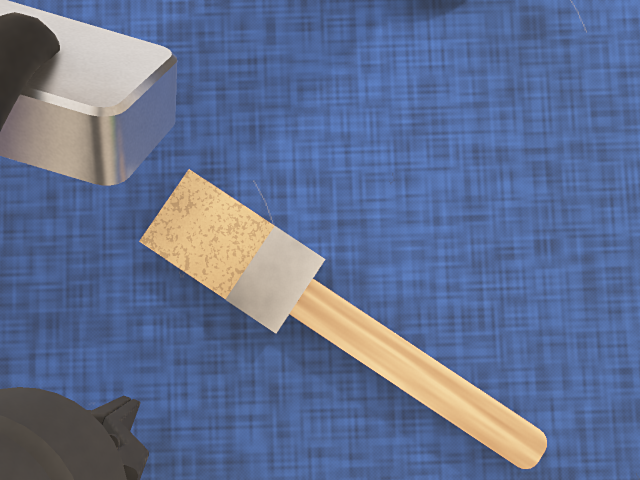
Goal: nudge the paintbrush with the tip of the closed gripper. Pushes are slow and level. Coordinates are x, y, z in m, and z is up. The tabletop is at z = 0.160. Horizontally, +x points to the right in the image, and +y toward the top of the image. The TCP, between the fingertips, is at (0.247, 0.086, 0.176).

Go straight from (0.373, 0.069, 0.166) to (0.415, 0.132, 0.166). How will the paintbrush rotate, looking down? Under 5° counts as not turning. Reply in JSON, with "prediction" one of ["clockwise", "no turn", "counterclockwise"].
{"prediction": "counterclockwise"}
